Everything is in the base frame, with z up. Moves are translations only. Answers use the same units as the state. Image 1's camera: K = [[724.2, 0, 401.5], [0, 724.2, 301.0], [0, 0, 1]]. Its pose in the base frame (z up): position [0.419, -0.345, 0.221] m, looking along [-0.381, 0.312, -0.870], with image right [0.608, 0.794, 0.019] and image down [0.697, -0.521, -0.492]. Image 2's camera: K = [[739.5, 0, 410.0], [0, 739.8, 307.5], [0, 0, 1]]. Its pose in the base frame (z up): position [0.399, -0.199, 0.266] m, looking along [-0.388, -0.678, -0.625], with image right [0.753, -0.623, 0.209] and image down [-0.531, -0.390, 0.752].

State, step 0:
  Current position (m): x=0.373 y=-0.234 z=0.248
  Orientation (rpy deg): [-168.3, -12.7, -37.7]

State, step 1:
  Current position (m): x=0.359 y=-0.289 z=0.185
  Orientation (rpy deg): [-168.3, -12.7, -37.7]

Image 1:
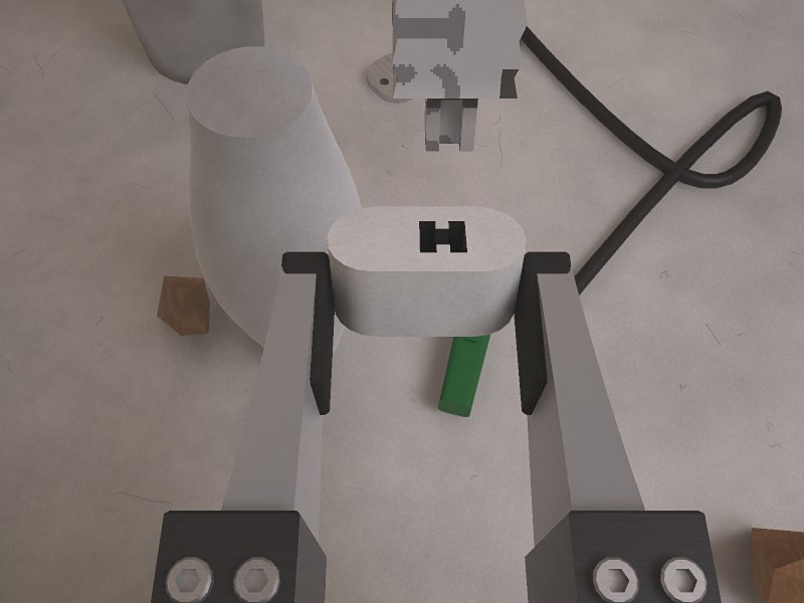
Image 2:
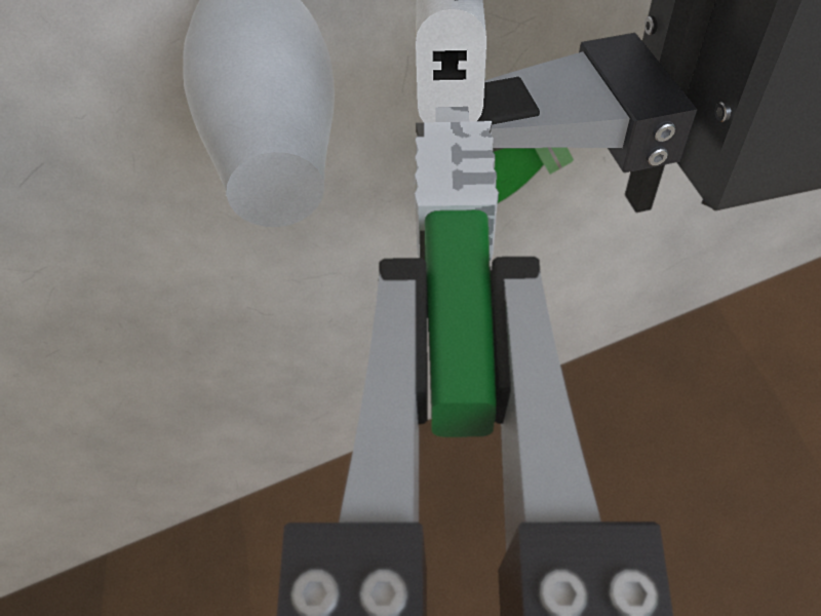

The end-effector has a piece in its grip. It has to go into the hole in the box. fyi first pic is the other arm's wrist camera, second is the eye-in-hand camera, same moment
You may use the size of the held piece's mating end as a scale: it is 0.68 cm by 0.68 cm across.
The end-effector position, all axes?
x=0.359 y=-0.289 z=0.185
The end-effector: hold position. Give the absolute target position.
x=0.359 y=-0.289 z=0.185
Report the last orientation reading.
[-168.3, -12.7, -37.7]
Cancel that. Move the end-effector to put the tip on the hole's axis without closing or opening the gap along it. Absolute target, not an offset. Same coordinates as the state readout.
x=0.359 y=-0.289 z=0.185
